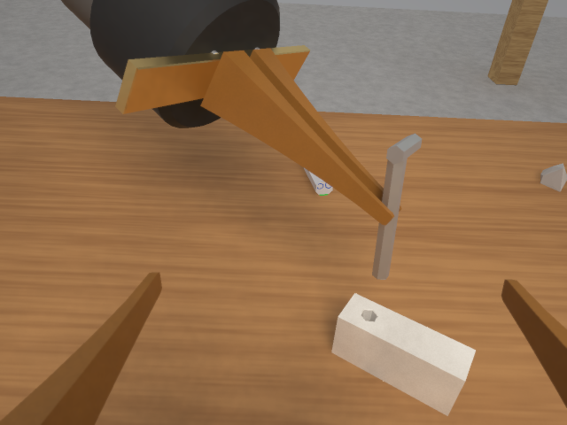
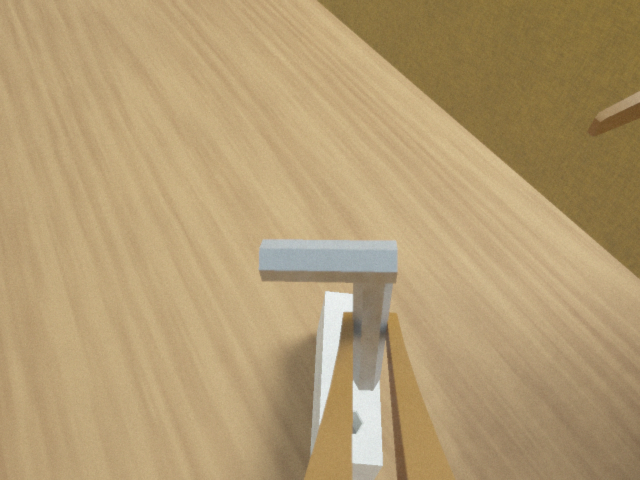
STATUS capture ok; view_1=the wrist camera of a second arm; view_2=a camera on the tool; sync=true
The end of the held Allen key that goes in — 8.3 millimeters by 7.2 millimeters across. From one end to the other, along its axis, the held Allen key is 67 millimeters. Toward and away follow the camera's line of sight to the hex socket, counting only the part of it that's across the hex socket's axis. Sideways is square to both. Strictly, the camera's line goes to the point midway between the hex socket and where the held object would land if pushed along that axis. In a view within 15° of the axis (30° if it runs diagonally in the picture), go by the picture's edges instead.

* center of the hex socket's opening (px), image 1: (369, 315)
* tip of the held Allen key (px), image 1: (380, 276)
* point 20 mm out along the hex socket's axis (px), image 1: (375, 288)
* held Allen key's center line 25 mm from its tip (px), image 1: (386, 231)
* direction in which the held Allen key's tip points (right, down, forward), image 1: [-0.03, 0.91, 0.42]
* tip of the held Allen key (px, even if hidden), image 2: (365, 379)
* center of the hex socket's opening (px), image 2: (349, 421)
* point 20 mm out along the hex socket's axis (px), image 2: (359, 395)
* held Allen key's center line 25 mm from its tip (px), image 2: (368, 343)
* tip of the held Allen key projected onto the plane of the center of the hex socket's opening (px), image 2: (350, 419)
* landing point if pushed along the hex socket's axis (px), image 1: (370, 315)
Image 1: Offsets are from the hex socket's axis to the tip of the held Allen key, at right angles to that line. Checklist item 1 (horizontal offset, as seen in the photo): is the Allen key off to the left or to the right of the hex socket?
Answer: Right
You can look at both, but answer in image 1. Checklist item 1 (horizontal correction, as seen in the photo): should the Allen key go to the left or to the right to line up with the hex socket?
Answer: Left
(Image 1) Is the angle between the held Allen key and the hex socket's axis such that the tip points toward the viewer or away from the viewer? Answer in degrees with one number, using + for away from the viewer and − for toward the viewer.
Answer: -10
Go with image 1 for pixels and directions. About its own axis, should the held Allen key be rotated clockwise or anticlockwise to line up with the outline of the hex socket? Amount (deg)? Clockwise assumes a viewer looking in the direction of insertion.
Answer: 0 deg
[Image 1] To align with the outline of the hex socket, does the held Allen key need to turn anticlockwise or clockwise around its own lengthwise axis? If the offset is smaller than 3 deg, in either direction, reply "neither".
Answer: neither
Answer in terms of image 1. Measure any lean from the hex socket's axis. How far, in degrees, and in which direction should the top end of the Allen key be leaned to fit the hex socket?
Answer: 4° to the right
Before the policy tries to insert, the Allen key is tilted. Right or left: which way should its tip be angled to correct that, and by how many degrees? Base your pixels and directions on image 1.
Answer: Left, 4 degrees
